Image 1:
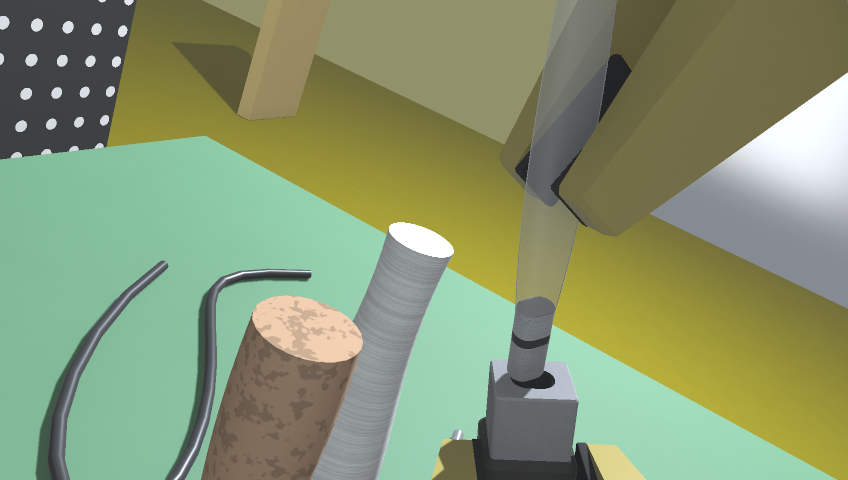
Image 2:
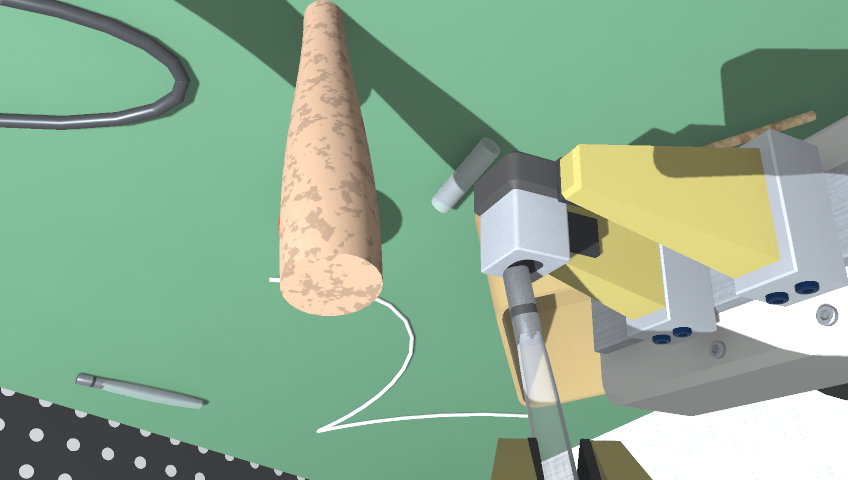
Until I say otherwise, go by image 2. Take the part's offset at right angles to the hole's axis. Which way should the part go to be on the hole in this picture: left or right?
right
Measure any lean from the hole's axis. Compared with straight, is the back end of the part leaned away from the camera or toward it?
Away from the camera
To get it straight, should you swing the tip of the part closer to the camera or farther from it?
farther
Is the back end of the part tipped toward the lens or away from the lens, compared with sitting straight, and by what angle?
Away from the lens, 5°
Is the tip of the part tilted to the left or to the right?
The tip is tilted to the left.
